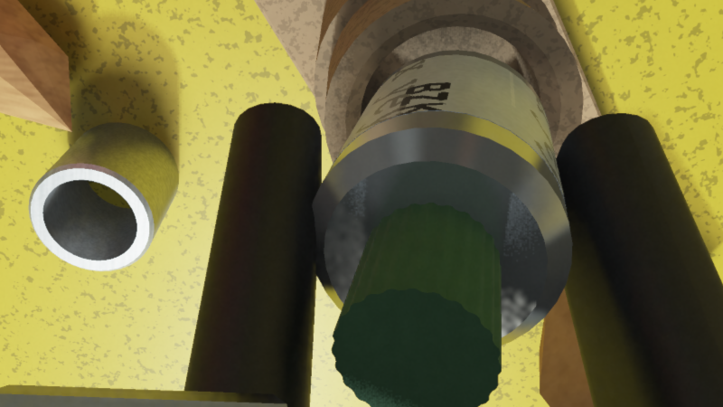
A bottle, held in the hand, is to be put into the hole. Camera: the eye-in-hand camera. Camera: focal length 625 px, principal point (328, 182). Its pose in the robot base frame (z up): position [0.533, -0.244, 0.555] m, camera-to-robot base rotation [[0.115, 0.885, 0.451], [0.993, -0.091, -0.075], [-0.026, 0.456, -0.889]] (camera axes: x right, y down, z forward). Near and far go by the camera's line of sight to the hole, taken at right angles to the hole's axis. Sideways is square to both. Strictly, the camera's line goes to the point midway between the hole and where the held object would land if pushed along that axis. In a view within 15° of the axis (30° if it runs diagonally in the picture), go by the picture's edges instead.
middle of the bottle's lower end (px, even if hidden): (453, 134)
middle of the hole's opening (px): (452, 121)
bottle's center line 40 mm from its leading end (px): (417, 336)
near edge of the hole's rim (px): (419, 39)
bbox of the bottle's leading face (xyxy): [382, 63, 530, 199]
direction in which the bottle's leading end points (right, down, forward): [0.24, -0.41, 0.88]
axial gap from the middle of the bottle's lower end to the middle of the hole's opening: 3.9 mm
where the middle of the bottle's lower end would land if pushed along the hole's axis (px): (449, 123)
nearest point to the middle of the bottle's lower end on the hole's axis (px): (456, 133)
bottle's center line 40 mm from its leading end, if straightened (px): (543, 362)

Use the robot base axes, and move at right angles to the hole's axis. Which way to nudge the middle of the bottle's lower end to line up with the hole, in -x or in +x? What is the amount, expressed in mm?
-x, 0.2 mm

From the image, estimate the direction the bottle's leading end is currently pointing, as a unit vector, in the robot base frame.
[0.06, 0.21, -0.98]

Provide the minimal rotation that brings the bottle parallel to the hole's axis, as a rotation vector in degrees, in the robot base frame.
[-12, 3, 0]

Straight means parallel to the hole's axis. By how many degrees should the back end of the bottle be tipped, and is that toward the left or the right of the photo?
10°, toward the right.

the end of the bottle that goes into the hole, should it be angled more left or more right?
left

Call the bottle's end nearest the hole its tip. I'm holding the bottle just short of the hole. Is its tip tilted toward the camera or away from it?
Away from the camera.

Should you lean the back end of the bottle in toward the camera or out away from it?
away
